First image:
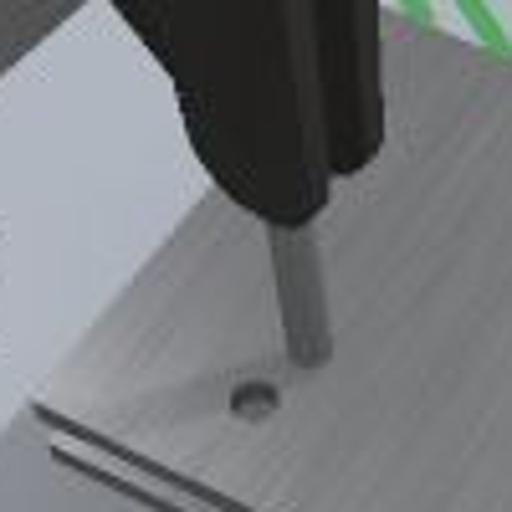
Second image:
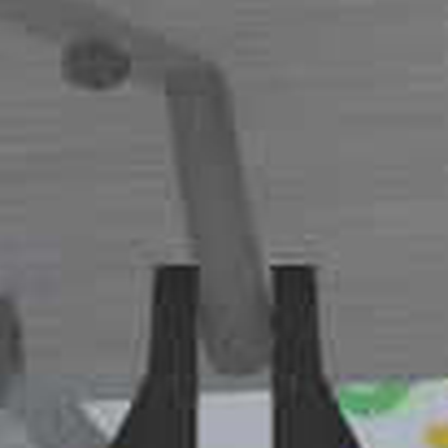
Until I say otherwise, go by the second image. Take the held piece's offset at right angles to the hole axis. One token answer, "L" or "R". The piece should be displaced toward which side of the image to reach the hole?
L
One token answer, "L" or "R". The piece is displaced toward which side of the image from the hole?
R
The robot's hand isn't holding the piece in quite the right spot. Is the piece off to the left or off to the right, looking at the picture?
It's off to the right.
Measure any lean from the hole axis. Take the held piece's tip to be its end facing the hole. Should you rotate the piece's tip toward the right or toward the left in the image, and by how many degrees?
Toward the right, 6°
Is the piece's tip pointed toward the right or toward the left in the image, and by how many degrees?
Toward the left, 6°
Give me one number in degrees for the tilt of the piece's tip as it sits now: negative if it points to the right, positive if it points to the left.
+6°
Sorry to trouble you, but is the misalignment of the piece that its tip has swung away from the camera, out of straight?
Yes
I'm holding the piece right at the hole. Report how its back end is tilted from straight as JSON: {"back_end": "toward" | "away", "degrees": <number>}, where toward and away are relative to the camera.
{"back_end": "toward", "degrees": 7}
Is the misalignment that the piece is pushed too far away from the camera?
Yes
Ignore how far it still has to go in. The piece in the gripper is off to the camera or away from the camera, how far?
Away from the camera, 0.9 mm.
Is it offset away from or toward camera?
Away
